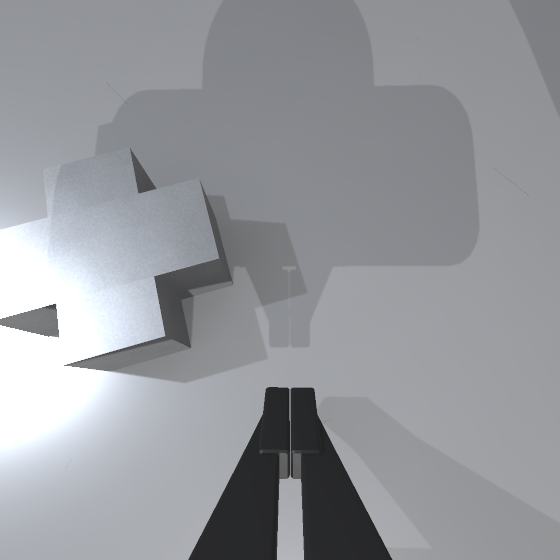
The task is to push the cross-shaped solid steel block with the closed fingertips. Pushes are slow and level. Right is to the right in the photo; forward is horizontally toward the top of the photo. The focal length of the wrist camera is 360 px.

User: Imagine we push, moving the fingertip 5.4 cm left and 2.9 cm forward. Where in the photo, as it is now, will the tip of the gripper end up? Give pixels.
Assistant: (124, 306)

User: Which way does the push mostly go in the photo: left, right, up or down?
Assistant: left

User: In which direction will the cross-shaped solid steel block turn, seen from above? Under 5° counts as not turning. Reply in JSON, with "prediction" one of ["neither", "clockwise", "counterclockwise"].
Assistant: {"prediction": "clockwise"}

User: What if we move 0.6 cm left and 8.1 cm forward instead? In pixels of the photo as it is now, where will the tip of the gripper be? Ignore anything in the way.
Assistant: (270, 169)

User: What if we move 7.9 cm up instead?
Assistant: (290, 408)

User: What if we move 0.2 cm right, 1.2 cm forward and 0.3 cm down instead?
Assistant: (296, 360)

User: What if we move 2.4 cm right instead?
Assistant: (371, 398)

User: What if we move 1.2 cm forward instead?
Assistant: (289, 358)

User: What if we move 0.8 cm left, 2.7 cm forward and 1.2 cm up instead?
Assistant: (262, 300)
